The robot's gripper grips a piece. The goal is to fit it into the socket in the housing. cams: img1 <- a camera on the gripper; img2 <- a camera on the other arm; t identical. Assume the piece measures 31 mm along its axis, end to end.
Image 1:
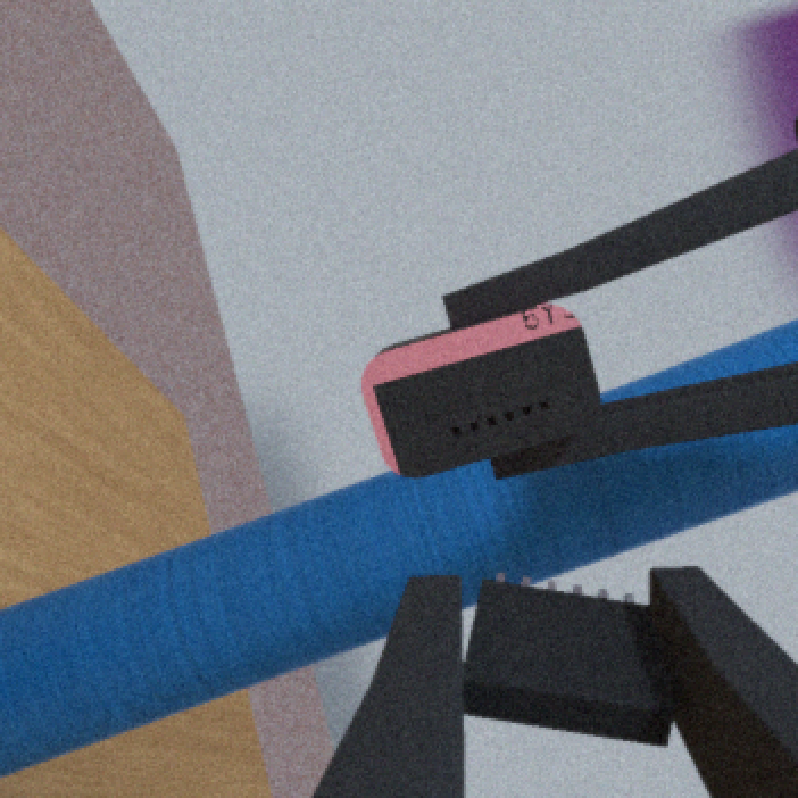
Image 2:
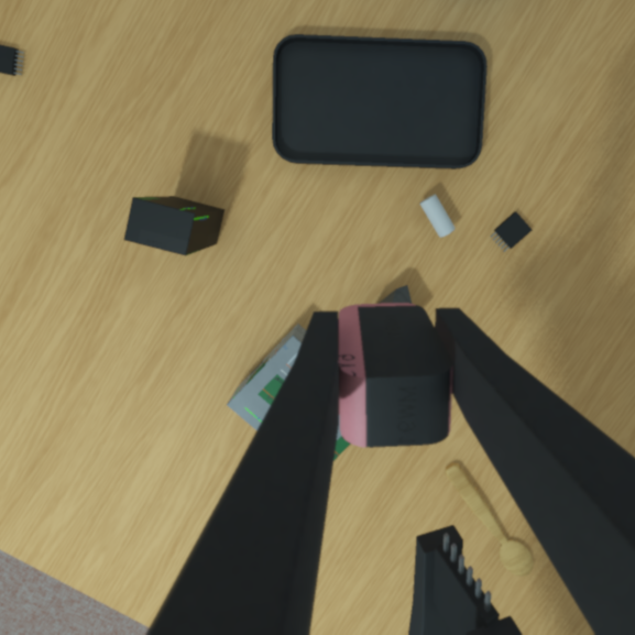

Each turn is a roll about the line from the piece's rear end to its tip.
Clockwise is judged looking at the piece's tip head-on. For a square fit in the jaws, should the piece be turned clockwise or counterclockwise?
clockwise
